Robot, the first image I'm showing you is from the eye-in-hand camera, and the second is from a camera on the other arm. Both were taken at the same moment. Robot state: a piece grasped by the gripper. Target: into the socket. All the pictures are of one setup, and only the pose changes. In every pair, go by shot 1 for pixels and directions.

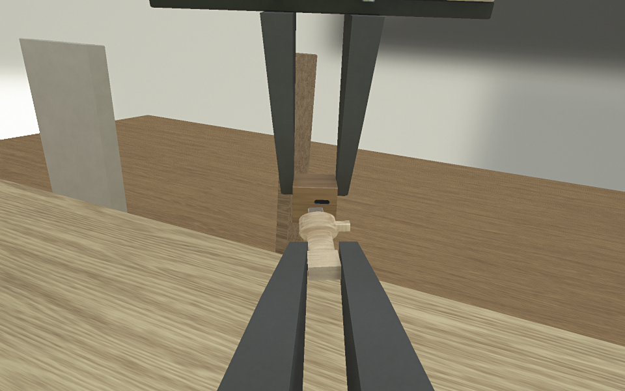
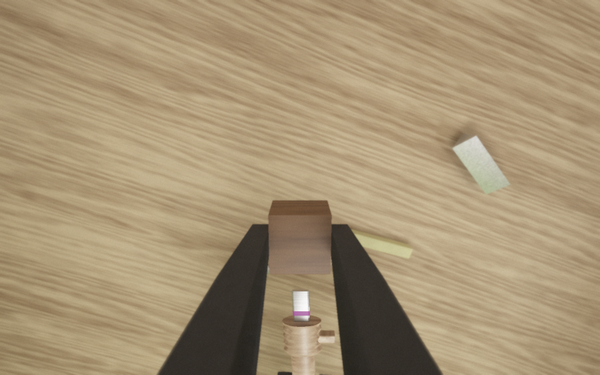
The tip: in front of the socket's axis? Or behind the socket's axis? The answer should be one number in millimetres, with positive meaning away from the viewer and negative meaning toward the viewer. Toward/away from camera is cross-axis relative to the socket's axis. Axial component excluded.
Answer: -0.9
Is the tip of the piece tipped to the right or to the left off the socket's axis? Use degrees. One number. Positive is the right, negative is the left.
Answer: -2.2
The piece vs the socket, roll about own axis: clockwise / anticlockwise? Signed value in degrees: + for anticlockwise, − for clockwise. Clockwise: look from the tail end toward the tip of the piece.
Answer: 3.0
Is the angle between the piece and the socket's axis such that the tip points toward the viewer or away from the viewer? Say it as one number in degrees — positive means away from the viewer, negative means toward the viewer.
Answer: 1.0
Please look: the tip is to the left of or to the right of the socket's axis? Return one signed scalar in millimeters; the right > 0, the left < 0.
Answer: -3.2
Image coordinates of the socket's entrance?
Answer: (321, 202)

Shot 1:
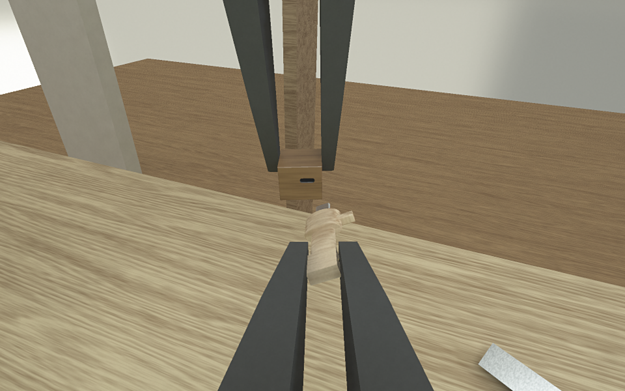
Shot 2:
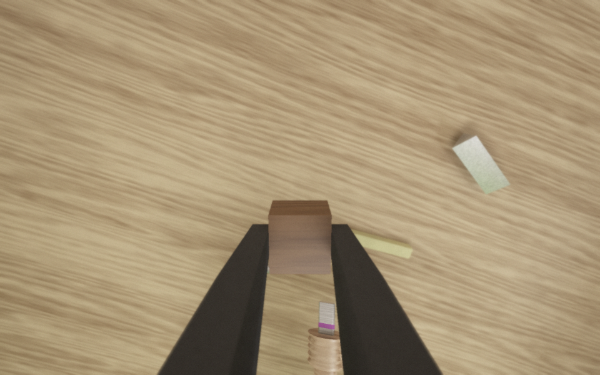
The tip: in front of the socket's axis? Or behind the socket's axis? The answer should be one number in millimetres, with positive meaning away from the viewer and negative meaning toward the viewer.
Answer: 3.6
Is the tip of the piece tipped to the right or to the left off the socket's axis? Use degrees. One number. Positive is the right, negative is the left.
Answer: 1.1
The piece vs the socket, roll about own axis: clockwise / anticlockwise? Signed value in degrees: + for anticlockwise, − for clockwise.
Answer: 18.9
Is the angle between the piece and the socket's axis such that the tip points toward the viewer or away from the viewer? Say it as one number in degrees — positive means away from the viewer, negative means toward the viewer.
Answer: 9.0
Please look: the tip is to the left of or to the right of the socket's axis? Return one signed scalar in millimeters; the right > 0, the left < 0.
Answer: 7.4
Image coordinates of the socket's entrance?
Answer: (307, 180)
